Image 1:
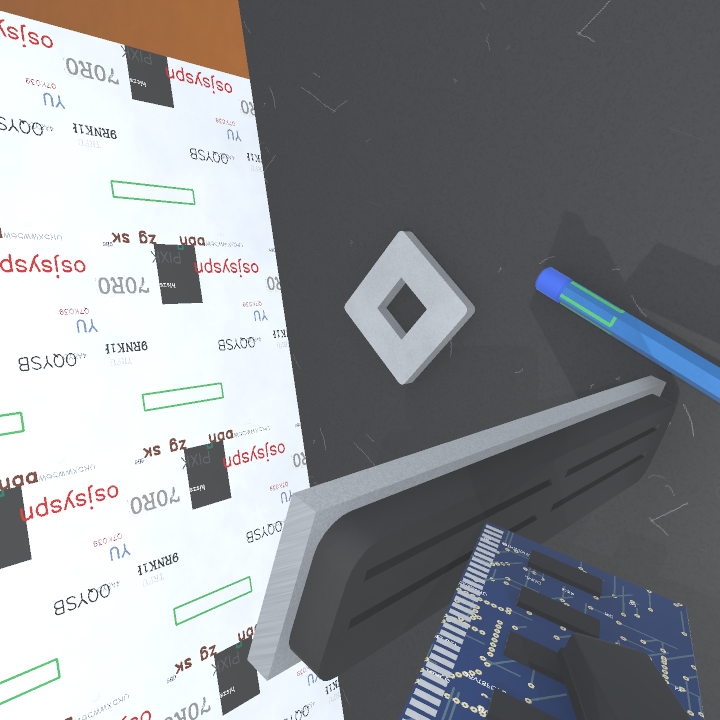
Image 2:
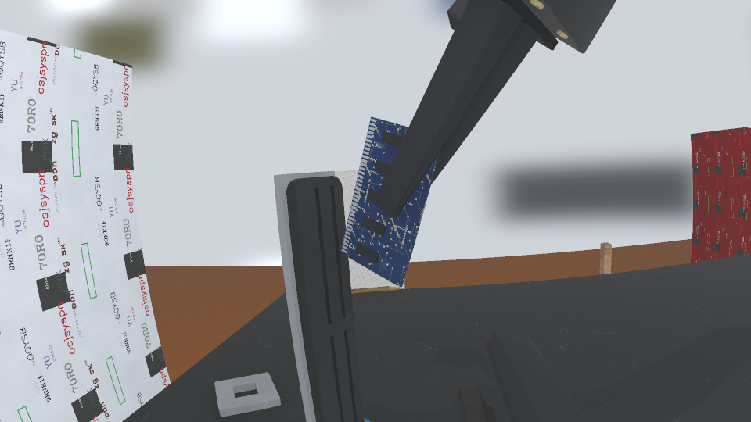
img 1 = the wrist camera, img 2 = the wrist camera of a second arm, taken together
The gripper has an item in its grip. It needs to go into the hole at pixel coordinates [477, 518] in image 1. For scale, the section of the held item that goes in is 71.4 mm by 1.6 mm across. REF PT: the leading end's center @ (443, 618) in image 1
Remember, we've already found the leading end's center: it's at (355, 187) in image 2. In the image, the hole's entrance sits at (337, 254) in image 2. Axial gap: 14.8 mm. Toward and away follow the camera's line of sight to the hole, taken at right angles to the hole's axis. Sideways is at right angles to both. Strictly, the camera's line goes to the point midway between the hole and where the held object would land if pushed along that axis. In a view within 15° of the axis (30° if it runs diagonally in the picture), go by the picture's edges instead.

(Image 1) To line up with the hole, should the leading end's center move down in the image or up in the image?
Up
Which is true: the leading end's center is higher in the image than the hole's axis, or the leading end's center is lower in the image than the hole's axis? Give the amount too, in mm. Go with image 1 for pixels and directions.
Lower, 18 mm
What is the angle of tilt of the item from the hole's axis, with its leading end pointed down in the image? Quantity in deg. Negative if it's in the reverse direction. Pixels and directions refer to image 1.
+12
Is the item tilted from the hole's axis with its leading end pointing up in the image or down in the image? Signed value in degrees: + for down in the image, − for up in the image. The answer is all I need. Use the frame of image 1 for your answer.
+12
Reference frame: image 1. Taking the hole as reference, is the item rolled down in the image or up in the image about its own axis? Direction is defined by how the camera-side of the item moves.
Up
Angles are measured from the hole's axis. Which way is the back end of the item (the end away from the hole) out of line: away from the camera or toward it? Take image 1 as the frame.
Away from the camera
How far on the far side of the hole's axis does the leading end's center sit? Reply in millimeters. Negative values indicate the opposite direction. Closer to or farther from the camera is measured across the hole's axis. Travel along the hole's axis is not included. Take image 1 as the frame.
-29
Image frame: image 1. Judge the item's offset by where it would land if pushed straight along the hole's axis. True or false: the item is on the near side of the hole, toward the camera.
True
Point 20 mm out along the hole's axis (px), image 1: (561, 576)
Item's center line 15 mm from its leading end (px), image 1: (535, 662)
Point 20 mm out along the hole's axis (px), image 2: (366, 257)
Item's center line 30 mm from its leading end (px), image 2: (403, 208)
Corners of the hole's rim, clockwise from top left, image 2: (330, 187), (333, 186), (345, 316), (342, 317)
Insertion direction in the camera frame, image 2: [-0.76, 0.00, 0.65]
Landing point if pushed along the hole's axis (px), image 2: (335, 188)
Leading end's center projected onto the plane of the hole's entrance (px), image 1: (374, 563)
